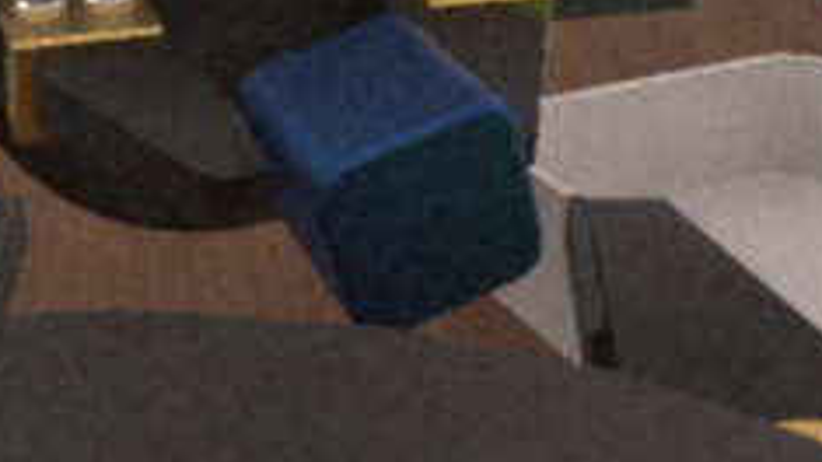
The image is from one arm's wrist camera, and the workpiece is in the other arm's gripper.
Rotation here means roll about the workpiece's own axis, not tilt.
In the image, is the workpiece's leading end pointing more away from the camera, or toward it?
Toward
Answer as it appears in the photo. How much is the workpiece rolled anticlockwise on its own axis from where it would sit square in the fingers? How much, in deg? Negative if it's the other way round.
+18
